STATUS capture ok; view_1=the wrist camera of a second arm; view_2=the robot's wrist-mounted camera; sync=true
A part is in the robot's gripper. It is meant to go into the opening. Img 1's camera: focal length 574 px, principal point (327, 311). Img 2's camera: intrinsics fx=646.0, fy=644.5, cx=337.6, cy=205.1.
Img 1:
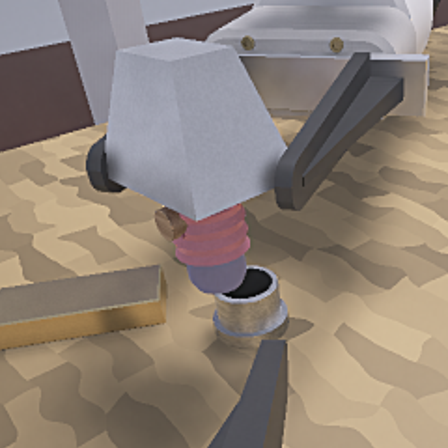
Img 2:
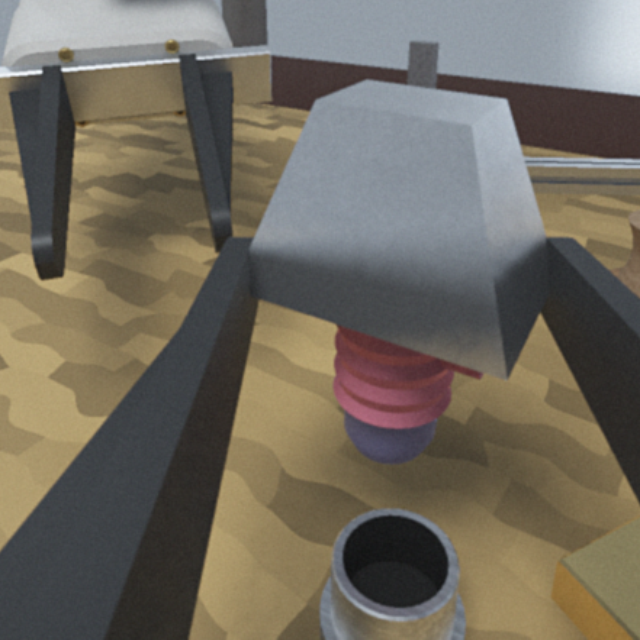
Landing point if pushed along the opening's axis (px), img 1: (226, 312)
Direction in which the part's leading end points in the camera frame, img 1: [0.06, 0.82, 0.58]
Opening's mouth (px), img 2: (395, 558)

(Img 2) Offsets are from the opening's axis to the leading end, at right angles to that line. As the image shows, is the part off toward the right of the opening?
No

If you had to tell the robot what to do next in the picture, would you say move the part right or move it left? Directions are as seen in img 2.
I'd say move it right.

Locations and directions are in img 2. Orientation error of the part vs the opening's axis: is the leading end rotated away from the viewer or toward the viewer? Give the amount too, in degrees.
2° away

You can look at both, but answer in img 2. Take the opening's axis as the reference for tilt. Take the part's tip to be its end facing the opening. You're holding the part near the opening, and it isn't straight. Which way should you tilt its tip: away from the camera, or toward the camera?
toward

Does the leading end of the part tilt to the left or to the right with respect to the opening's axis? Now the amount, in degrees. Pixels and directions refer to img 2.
1° left
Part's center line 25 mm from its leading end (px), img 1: (205, 206)
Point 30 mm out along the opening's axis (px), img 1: (231, 202)
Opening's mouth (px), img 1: (245, 283)
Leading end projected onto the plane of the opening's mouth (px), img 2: (386, 484)

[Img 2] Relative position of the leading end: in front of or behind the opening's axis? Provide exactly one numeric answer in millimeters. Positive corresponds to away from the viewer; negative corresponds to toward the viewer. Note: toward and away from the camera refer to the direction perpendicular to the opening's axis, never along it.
16.6

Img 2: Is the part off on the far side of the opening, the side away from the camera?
Yes
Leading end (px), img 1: (220, 281)
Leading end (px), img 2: (388, 436)
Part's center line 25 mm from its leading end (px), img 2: (396, 327)
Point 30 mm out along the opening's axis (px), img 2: (403, 418)

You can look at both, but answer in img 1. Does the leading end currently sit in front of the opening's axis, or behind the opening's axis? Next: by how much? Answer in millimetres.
14.9 mm in front
